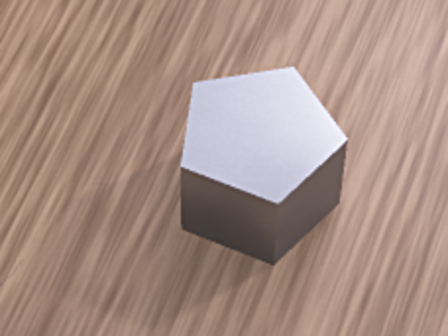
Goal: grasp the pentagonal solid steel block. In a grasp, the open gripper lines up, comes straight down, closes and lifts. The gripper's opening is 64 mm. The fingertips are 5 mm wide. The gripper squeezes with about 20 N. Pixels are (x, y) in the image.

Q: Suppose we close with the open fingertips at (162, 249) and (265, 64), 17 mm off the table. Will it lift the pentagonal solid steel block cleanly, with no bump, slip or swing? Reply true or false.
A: true
